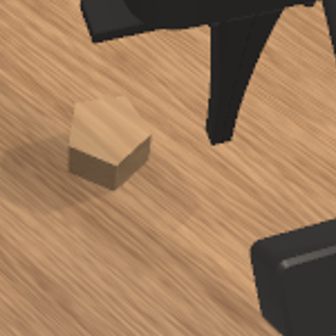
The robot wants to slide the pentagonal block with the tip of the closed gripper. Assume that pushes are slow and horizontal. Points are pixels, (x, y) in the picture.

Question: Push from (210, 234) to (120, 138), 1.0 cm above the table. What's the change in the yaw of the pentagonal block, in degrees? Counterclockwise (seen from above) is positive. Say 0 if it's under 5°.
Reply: 23
